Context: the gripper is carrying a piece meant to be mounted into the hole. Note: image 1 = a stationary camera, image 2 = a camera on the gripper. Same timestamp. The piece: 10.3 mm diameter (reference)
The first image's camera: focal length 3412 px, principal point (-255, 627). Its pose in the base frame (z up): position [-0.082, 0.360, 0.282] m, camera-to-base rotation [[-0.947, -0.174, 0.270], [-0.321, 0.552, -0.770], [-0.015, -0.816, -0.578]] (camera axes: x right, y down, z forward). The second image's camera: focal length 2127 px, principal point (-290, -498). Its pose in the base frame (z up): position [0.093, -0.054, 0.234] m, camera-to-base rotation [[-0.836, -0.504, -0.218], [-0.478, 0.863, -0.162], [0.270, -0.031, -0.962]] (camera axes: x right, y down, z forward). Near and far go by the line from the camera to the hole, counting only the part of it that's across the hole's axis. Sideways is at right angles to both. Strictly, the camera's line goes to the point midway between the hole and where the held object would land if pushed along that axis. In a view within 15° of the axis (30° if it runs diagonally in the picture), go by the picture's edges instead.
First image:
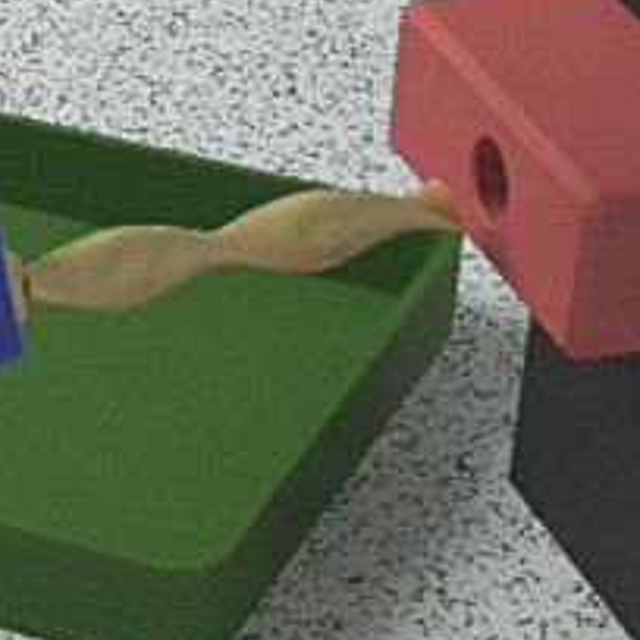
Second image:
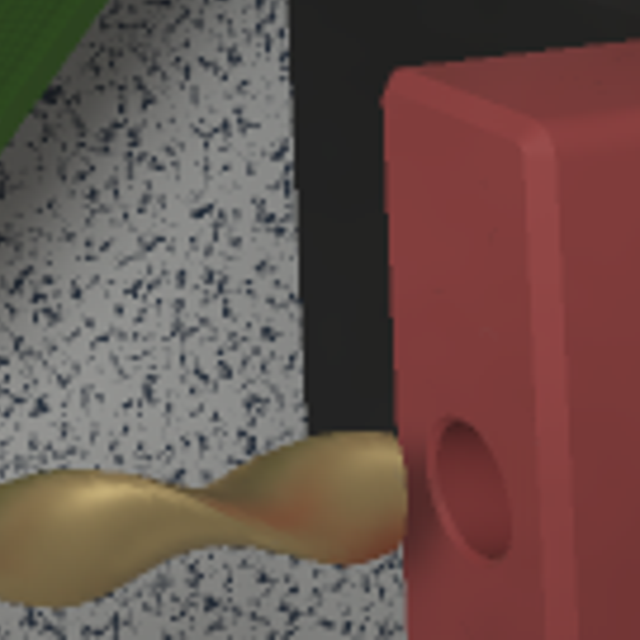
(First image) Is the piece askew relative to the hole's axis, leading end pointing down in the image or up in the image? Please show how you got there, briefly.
Leading end at (446, 205)
50 mm back along its center line: (76, 276)
If it were straight, that would be at (76, 254)
The difference has a component of 22.4 px down in the image
At about 7.91 px/mm, that's 22.4 / 7.91 = 2.8 mm
Its back end leans asin(2.8 / 50) = 3° that way, so its leading end points up in the image
=> up

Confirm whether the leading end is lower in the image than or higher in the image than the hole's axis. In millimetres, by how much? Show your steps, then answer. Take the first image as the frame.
Leading end at (446, 205), hole at (488, 182)
Gap along the axis ≈ 5.7 mm
Pushed straight in, it lands at (486, 200)
Its miss has a component of 17.7 px down in the image
Scale that way ≈ 7.77 px/mm
Offset = 17.7 / 7.77 = 2.3 mm
=> lower, 2.3 mm

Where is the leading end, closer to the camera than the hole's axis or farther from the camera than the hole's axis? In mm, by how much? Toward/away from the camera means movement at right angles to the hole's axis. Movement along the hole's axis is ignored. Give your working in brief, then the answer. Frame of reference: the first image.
The first image: leading end at (446, 205), hole at (488, 182)
The second image: leading end at (392, 491), hole at (467, 490)
Let g be the gap along the axis, d the offset away from the first image's camera, and s the offset downward in the first image
s ≈ 2.3 mm
In the first image it looks 5.6 mm out along the axis: 0.92 g + 0.4 d = 5.6
In the second image it looks -1.0 mm across the axis (down is positive): -1.0 d + 0.05 s = -1.0
Solving: g = 5.6 mm, d = 1.1 mm
=> farther, 1.1 mm

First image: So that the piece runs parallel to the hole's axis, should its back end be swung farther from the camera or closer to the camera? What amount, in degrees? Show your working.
If it were straight, the piece would be seen about 67° from end-on
It's seen about 69° from end-on
Its back end leans 69 - 67 = 2° farther from the camera, so its leading end points closer to the camera
=> closer, 2°
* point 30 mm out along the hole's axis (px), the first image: (268, 210)
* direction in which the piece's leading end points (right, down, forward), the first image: [0.97, -0.20, 0.14]
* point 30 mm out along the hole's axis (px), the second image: (150, 548)
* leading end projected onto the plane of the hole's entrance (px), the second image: (449, 481)

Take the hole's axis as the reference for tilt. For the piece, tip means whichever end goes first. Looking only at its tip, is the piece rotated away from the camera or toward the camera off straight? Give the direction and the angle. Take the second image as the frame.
Toward the camera, 3°

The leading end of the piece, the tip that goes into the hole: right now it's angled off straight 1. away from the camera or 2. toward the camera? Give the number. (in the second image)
2
